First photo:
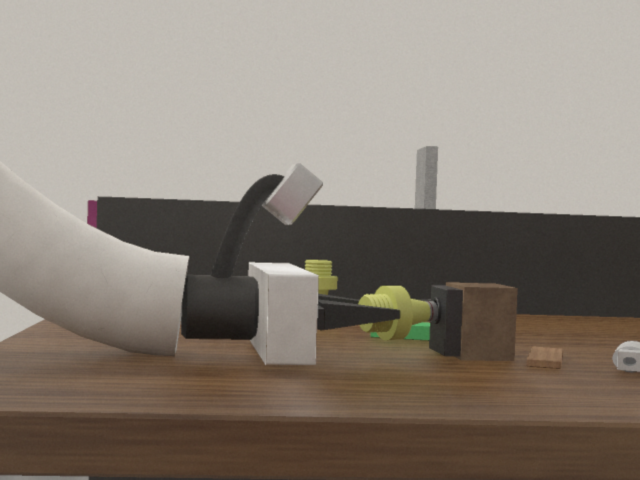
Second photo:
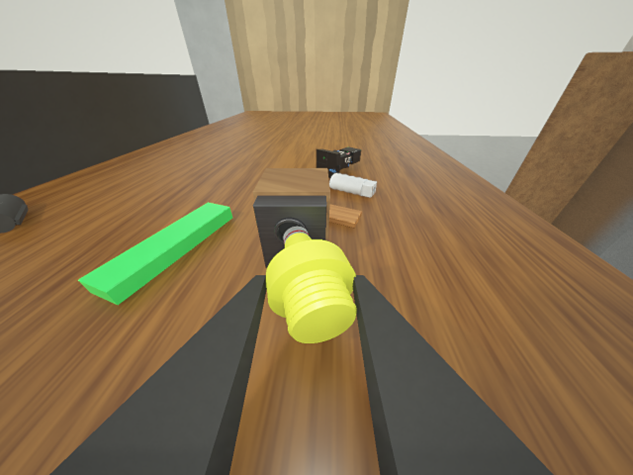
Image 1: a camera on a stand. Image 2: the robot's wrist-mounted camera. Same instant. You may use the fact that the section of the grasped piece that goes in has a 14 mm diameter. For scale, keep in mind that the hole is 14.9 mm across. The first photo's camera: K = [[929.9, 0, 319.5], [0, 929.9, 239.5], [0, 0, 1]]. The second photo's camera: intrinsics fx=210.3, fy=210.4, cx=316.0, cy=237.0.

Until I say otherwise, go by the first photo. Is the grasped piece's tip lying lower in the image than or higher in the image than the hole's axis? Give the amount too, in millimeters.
lower, 0.6 mm
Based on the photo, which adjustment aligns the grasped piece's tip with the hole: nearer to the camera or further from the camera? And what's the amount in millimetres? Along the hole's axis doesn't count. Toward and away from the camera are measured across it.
further, 3.1 mm
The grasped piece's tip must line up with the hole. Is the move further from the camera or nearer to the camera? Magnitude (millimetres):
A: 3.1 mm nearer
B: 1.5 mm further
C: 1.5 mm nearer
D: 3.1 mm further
D
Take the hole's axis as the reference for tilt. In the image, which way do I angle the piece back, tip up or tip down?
Tip down
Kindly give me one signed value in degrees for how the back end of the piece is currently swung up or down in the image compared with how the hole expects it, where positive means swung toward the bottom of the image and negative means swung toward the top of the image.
+3°
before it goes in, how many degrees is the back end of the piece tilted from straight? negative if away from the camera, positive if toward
+15°
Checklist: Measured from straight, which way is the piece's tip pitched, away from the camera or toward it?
The tip is pitched 15° away from the camera.
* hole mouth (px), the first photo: [434, 310]
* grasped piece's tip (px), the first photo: [433, 311]
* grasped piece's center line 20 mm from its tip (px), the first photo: [408, 312]
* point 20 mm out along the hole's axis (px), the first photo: [407, 309]
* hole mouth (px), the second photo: [290, 233]
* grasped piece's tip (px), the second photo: [295, 236]
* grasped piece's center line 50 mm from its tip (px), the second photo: [321, 314]
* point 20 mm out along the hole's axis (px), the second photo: [286, 257]
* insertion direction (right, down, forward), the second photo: [0.00, -0.60, 0.80]
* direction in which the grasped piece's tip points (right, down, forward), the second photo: [-0.27, -0.60, 0.75]
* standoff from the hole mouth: 1.9 mm
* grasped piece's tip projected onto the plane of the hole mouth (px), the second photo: [295, 234]
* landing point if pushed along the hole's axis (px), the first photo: [435, 311]
